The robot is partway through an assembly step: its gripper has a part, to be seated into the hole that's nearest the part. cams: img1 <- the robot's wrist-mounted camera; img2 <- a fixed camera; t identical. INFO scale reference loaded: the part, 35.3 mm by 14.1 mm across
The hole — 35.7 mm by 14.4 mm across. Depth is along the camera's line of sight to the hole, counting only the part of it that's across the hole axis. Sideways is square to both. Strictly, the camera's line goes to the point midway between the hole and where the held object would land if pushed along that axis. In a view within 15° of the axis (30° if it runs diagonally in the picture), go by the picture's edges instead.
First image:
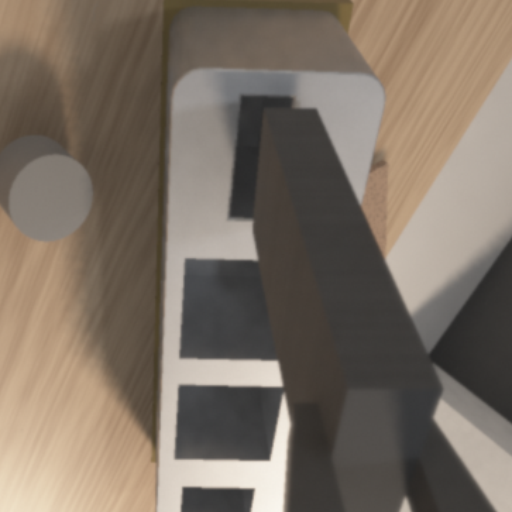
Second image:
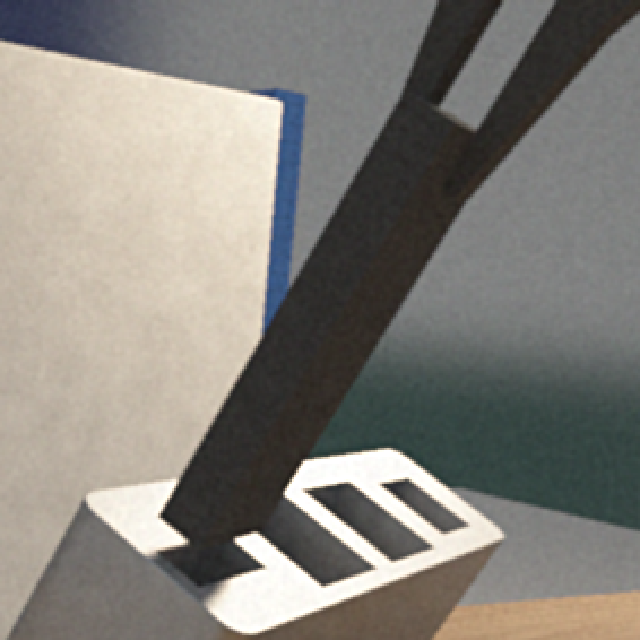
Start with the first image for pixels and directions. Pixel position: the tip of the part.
(282, 172)
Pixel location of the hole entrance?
(259, 161)
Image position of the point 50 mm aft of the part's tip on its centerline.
(309, 262)
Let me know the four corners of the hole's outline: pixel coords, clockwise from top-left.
(241, 96), (293, 97), (275, 220), (228, 218)
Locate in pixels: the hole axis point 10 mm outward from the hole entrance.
(263, 176)
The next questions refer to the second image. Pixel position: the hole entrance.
(214, 559)
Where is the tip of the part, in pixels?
(211, 524)
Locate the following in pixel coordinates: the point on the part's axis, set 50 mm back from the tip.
(307, 365)
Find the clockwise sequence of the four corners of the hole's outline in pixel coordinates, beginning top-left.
(158, 551), (227, 535), (265, 567), (199, 586)
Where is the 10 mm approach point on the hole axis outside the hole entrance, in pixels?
(232, 529)
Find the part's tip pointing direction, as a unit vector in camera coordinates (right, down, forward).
[-0.49, 0.79, 0.37]
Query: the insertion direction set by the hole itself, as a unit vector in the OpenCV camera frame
[-0.49, 0.79, 0.37]
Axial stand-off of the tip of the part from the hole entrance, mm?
7.1 mm
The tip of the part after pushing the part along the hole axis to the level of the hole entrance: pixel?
(198, 546)
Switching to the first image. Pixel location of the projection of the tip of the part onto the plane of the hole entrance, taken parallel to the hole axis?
(279, 162)
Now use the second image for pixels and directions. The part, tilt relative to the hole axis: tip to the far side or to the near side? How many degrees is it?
0°
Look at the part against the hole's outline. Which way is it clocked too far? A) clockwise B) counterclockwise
B
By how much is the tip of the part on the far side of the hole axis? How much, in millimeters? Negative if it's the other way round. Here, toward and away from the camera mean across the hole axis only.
2.2
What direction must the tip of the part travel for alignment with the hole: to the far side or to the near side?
Near side
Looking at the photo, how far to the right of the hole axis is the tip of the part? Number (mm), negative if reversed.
-5.4
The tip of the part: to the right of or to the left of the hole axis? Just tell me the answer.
Left
